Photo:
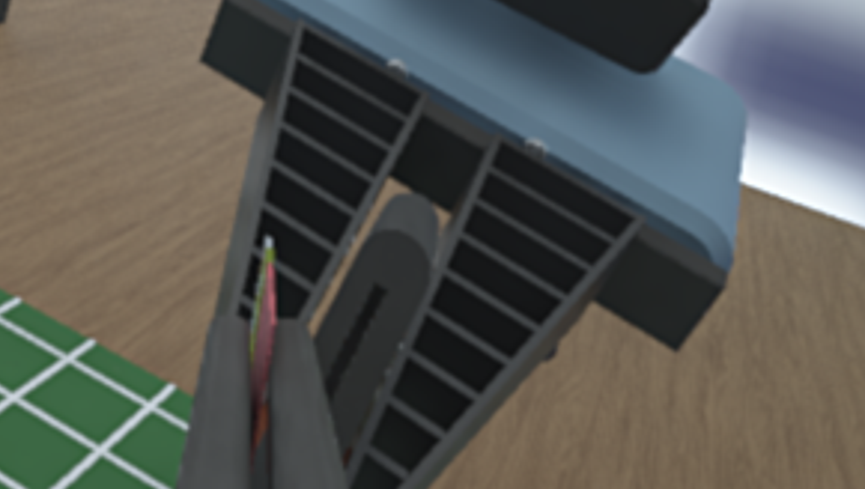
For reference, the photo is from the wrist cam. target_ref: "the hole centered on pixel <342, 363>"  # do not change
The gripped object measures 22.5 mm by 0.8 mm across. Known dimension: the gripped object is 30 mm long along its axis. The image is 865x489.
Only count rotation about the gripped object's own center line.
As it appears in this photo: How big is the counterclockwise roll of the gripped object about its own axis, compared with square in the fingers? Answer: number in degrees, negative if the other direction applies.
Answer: -9

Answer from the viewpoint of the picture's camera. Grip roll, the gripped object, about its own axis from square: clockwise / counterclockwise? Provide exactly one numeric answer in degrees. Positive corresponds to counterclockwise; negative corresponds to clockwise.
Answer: -9

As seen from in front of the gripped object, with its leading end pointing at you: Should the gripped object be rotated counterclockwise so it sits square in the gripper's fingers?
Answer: no

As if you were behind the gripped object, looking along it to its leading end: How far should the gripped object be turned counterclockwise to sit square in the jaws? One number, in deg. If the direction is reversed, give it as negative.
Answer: 9
